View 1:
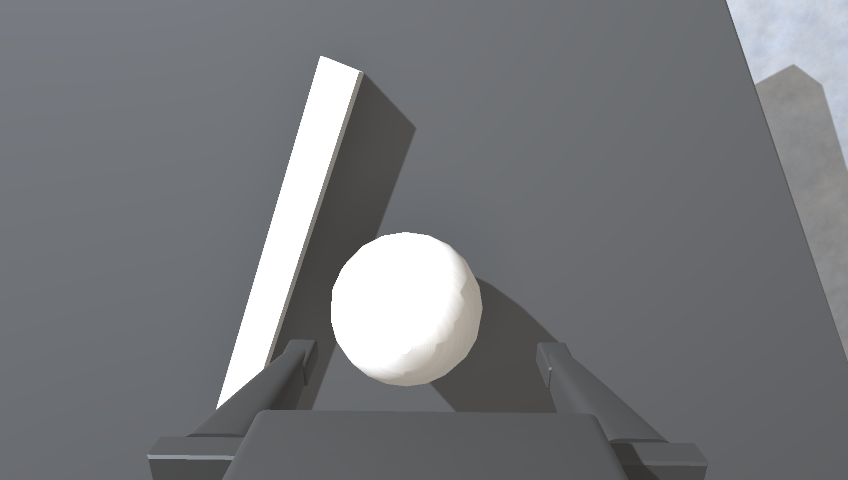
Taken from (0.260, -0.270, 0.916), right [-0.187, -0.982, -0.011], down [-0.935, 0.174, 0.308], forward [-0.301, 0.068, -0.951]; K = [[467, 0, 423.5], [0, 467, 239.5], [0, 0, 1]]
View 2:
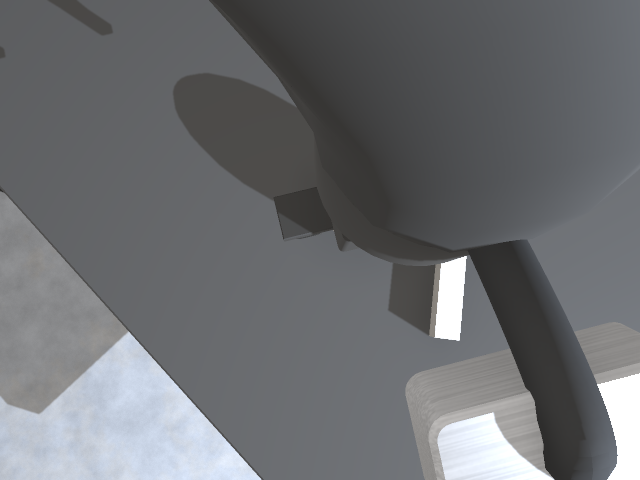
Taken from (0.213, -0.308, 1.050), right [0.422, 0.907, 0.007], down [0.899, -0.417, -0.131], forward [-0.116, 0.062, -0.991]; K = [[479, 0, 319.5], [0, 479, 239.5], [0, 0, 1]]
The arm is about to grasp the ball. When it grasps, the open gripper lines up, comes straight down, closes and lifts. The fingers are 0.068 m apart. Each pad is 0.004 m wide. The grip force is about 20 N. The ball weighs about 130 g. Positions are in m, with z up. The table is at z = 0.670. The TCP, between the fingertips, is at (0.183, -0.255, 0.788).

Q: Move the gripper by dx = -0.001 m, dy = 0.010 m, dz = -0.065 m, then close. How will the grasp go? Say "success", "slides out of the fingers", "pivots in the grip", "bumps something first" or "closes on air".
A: slides out of the fingers
